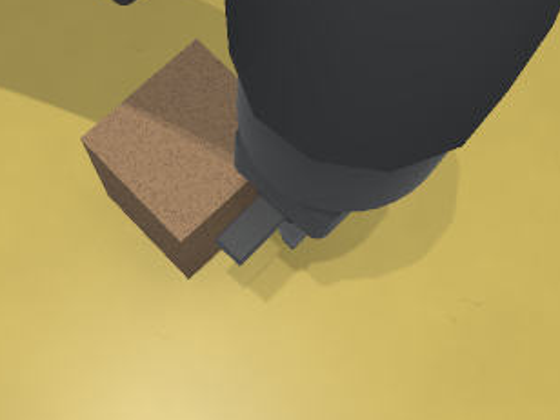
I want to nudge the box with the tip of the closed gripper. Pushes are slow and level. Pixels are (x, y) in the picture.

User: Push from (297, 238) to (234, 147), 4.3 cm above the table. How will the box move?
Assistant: It slides, and turns counterclockwise by about 25° (seen from above).

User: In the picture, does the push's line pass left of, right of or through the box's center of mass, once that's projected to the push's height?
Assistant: Right of it

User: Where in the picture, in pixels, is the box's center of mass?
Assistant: (192, 169)
